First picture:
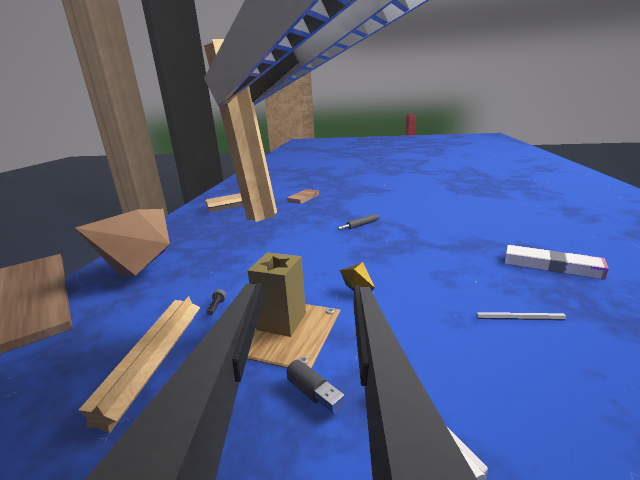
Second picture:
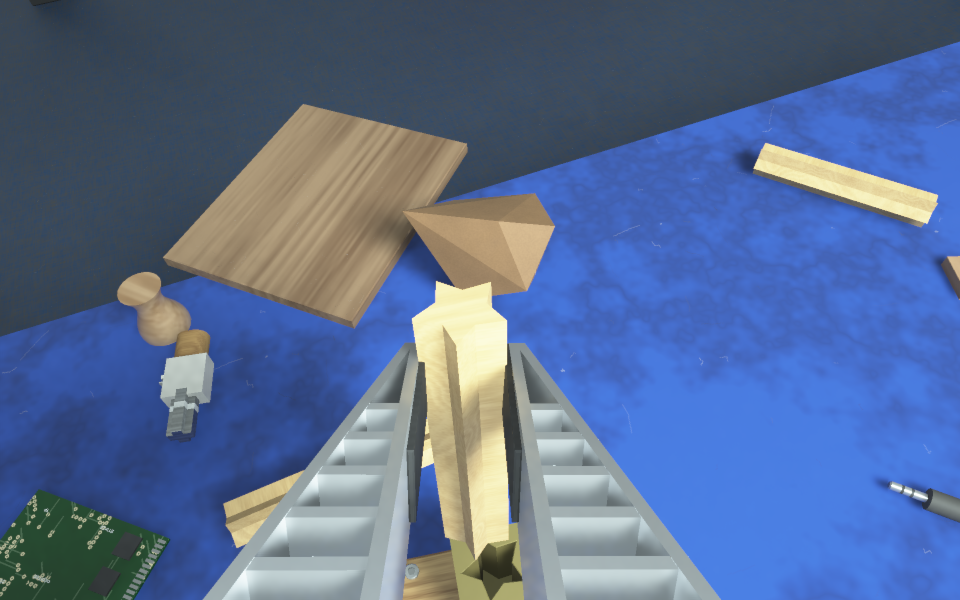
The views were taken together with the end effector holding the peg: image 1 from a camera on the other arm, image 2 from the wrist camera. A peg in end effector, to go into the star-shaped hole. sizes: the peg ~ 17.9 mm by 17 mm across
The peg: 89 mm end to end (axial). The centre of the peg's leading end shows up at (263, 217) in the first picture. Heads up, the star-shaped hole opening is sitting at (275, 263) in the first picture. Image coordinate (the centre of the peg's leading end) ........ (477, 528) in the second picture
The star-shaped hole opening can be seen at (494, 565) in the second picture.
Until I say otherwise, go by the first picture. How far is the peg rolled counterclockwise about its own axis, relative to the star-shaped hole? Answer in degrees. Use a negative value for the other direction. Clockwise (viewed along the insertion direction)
4.1
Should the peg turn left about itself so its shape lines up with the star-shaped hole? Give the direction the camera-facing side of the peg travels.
yes
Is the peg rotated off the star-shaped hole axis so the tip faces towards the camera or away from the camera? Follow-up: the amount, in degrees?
towards, 5.9°
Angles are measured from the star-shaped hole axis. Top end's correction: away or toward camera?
toward
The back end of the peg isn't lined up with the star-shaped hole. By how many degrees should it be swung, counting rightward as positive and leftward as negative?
+6.0°
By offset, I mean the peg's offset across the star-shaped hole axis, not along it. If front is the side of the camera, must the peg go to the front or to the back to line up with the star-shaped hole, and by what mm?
To the back, 1.7 mm.
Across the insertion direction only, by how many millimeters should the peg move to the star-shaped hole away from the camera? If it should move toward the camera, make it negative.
+1.7 mm
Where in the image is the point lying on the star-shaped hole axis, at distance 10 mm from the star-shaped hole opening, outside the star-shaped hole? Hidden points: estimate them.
(273, 248)
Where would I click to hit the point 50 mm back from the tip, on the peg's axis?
(242, 125)
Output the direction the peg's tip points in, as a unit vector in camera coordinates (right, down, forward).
[0.17, 0.93, 0.31]
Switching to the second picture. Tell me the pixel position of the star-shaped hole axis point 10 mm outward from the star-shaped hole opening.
(493, 556)
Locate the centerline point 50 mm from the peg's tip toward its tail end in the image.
(469, 426)
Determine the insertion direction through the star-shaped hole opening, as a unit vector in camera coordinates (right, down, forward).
[0.05, 0.60, 0.80]
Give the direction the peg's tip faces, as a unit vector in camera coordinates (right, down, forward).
[0.03, 0.71, 0.70]
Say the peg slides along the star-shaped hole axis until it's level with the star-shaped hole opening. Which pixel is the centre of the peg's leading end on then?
(482, 560)
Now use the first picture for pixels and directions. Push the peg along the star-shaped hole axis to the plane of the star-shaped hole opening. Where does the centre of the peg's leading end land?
(268, 265)
